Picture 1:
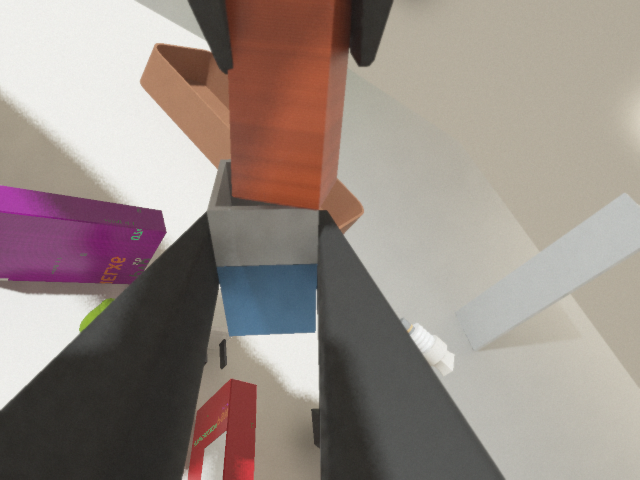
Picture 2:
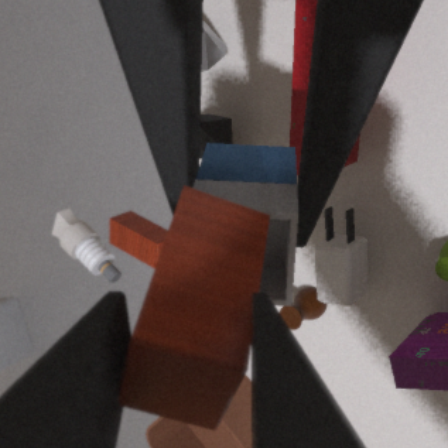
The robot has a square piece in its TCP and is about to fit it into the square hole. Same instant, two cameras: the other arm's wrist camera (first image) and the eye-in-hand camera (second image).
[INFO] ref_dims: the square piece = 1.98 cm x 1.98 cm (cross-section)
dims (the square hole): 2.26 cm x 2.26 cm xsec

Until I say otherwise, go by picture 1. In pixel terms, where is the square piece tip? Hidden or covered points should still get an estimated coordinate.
(288, 189)
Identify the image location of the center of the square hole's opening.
(265, 181)
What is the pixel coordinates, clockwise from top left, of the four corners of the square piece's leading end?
(235, 197), (264, 172), (333, 182), (316, 210)
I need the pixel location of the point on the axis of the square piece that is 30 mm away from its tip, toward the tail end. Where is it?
(292, 52)
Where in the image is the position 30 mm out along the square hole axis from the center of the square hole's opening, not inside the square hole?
(256, 58)
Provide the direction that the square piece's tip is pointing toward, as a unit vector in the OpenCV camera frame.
[-0.07, 0.88, 0.47]
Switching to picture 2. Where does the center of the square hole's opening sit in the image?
(242, 260)
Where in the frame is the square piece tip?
(216, 232)
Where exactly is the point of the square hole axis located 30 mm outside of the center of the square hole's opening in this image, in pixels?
(233, 333)
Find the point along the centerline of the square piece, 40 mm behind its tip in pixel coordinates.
(183, 363)
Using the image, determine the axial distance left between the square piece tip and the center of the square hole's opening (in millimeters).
2 mm
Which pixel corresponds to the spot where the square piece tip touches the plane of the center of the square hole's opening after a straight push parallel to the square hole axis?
(217, 227)
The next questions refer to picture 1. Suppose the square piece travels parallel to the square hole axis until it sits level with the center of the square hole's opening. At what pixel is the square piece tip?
(288, 198)
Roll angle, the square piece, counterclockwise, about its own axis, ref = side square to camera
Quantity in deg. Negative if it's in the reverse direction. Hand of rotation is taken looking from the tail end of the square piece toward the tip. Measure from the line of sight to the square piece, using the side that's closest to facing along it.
-16.5
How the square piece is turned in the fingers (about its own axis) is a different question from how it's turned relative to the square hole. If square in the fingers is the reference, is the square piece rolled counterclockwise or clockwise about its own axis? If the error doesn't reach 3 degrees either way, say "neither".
Clockwise
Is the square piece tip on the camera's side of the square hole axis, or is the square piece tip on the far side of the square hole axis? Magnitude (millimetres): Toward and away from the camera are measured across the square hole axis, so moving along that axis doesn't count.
Camera's side, 9 mm
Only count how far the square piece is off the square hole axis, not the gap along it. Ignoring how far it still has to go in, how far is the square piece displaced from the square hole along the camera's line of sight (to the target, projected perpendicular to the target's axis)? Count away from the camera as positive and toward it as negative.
-9 mm
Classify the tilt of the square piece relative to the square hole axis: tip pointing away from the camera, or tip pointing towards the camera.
Towards
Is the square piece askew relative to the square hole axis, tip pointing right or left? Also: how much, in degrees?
Left, 3.8 degrees
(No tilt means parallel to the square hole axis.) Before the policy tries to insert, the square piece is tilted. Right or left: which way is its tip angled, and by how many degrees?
Left, 3.8 degrees
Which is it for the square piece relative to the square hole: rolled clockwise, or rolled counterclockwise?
Clockwise
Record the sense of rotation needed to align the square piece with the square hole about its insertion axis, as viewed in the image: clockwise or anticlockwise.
anticlockwise
